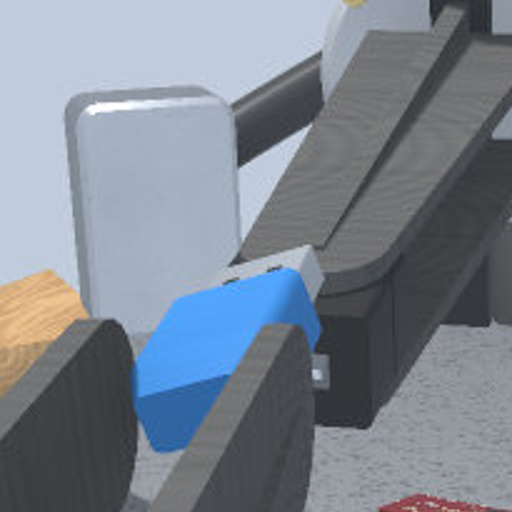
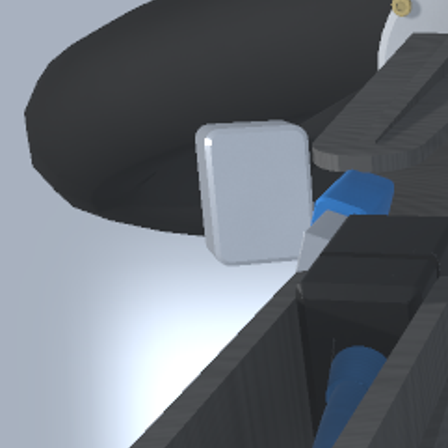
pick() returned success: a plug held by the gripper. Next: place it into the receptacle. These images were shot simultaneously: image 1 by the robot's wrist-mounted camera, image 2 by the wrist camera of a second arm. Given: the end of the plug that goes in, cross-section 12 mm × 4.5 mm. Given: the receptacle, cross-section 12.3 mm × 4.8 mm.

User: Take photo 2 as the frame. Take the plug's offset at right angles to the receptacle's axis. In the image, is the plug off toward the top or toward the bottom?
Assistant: Bottom
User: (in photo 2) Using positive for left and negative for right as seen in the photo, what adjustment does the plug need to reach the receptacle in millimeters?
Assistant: -19 mm
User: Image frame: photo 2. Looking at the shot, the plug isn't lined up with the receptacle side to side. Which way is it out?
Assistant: Left
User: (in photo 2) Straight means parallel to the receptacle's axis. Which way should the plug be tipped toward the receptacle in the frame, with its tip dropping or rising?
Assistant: dropping
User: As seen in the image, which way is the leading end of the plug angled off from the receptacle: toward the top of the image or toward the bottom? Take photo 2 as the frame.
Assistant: top
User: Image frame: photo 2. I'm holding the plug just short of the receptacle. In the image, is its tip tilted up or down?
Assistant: Up
